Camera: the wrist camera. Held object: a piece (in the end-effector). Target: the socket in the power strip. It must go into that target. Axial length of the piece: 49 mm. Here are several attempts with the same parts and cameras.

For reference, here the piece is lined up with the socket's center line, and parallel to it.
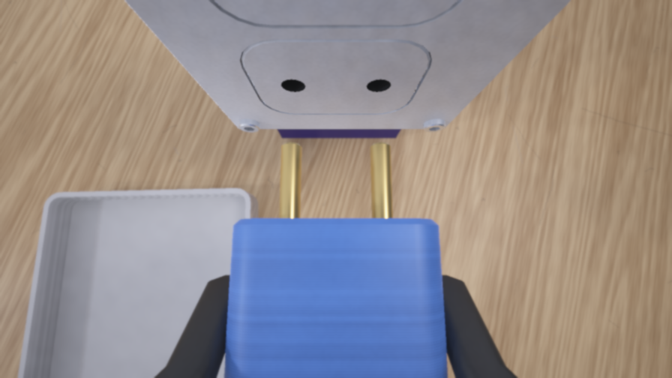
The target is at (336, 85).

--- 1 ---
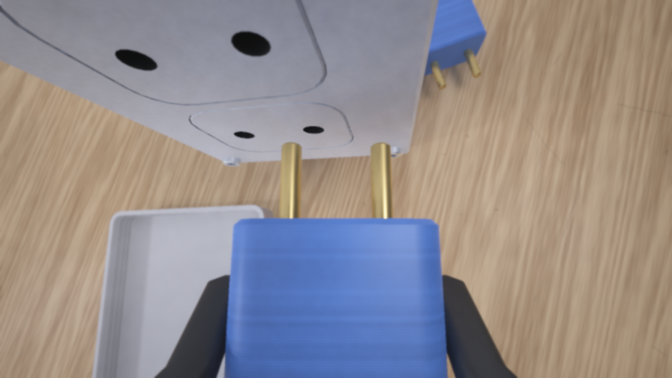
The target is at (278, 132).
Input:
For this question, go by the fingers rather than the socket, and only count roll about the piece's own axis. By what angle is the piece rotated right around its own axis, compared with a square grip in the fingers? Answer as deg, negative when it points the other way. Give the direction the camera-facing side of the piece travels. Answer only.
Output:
0

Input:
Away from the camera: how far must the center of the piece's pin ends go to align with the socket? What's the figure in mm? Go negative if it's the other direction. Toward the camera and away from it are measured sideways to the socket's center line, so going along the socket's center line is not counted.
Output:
13.2

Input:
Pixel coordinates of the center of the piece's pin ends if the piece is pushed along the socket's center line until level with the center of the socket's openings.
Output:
(336, 113)
